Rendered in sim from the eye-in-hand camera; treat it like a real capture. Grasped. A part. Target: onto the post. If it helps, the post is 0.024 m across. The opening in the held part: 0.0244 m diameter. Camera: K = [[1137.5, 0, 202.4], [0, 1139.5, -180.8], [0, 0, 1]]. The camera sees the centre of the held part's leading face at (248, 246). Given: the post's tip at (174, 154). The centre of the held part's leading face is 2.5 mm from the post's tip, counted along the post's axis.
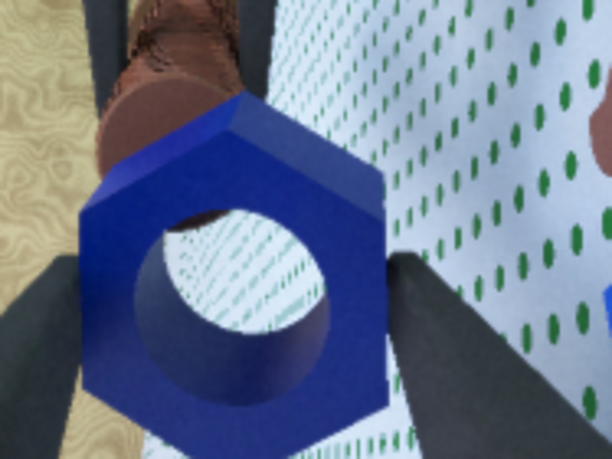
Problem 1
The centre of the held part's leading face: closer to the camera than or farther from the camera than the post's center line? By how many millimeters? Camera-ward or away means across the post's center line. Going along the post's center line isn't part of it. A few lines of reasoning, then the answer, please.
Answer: Leading end at (248, 246), post at (174, 154)
Gap along the axis ≈ 2.5 mm
Pushed straight on, it lands at (247, 240)
Its miss has a component of 81.8 px farther from the camera
Scale that way ≈ 6.95 px/mm
Offset = 81.8 / 6.95 = 11.8 mm
Answer: Farther, 11.8 mm
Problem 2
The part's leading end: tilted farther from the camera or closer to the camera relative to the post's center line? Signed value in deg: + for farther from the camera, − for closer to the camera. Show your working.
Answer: Leading end at (248, 246)
20 mm back along its center line: (231, 306)
If it were straight, that would be at (251, 306)
The difference has a component of 1.6 px farther from the camera
At about 8.06 px/mm, that's 1.6 / 8.06 = 0.2 mm
Its rear end leans asin(0.2 / 20) = 1° that way, so its leading end points closer to the camera
Answer: -1
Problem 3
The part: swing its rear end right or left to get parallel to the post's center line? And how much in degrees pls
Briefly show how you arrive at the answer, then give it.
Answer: Leading end at (248, 246)
20 mm back along its center line: (231, 306)
If it were straight, that would be at (251, 306)
The difference has a component of 20.0 px left
At about 8.05 px/mm, that's 20.0 / 8.05 = 2.5 mm
Its rear end leans asin(2.5 / 20) = 7° that way, so its leading end points right
Answer: Right, 7°
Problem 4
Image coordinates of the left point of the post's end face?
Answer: (99, 150)
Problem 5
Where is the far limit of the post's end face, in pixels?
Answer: (171, 229)
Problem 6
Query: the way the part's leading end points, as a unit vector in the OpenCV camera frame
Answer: [0.15, 0.00, 0.99]
